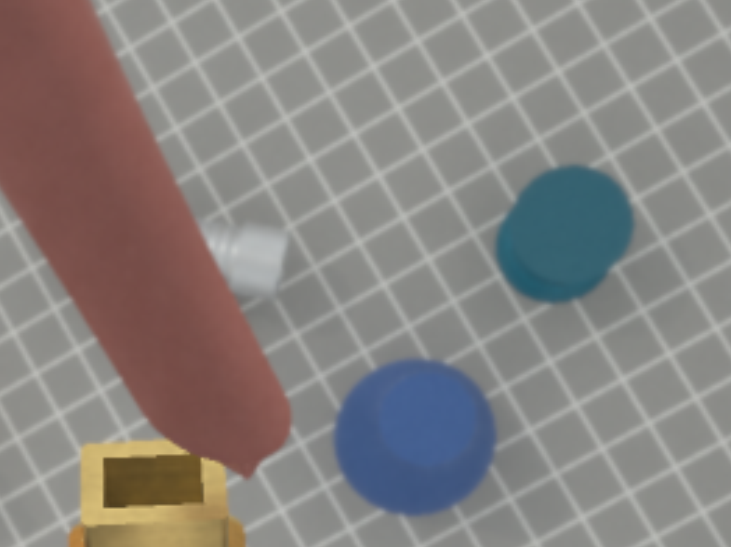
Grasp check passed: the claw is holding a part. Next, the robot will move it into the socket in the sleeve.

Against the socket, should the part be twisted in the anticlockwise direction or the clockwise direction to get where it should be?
anticlockwise

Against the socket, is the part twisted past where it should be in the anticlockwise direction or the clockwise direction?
clockwise

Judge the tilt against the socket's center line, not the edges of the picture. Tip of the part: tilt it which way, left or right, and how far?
12° to the left

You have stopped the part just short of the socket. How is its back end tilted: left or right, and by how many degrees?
Left, 12°

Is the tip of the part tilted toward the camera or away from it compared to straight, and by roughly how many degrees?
Away from the camera, 25°

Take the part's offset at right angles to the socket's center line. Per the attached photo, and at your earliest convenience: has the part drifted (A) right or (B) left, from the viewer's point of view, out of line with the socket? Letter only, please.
A
